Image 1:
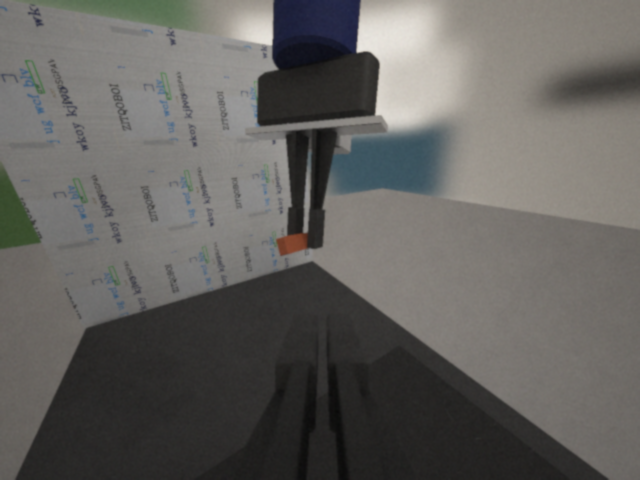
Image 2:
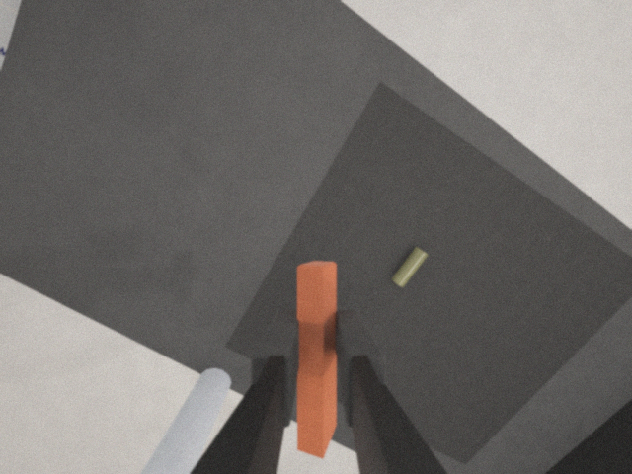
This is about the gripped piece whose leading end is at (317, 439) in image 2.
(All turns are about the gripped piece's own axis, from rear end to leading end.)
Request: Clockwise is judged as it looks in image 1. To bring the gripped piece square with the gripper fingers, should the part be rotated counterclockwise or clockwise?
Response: Clockwise
